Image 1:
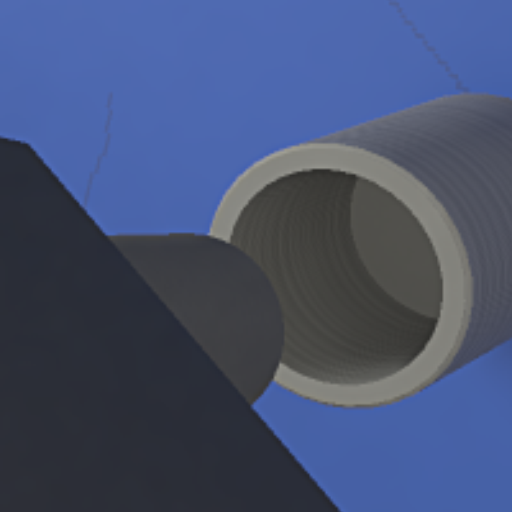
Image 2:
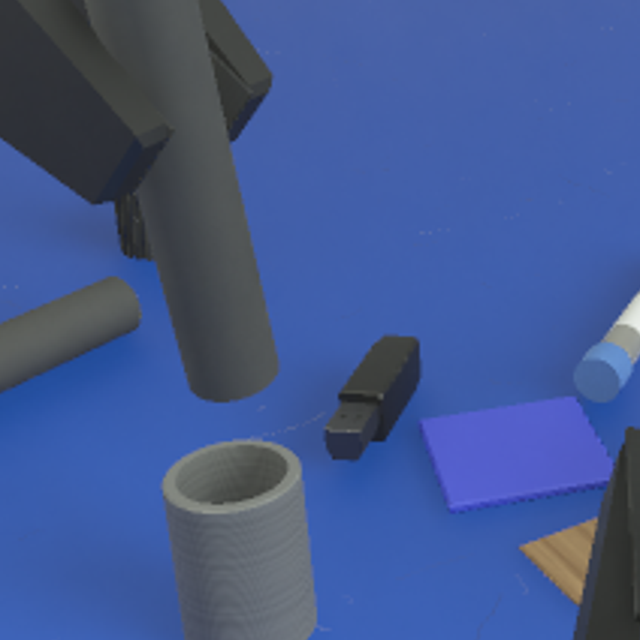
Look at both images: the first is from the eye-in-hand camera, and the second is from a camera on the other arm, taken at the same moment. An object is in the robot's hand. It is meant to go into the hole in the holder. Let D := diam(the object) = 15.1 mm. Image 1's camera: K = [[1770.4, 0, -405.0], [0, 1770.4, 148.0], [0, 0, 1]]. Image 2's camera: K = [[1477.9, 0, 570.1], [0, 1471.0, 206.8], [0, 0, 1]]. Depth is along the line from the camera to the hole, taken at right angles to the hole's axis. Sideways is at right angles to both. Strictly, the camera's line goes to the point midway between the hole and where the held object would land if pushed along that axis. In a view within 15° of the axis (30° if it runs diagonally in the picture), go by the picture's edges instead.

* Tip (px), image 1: (191, 327)
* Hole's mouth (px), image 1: (330, 277)
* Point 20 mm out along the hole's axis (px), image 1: (211, 330)
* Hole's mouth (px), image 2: (231, 473)
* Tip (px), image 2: (233, 373)
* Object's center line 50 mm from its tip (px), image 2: (168, 108)
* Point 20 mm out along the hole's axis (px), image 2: (218, 369)
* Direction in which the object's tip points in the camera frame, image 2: [0.07, 0.84, 0.53]
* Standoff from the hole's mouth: 19.0 mm
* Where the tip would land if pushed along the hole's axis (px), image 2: (246, 471)
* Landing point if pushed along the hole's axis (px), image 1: (303, 278)
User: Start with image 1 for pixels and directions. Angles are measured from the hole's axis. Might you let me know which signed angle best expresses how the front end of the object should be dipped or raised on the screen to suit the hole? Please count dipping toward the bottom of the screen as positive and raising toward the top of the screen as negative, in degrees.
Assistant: -8°
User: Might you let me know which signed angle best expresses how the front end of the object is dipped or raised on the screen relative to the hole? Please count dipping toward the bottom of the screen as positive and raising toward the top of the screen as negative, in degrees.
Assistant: +8°
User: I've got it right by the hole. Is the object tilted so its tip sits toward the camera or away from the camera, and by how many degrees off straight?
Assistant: Tip away from the camera, 8°
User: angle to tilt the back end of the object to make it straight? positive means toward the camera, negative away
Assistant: -8°
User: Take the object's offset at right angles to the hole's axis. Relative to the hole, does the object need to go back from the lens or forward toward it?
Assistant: Forward toward the lens, 2.2 mm.
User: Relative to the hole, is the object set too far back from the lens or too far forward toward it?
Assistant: Too far back from the lens, 2.2 mm.
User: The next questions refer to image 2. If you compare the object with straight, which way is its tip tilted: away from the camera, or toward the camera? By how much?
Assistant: Away from the camera, 10 degrees
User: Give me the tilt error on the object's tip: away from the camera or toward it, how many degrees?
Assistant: Away from the camera, 10°
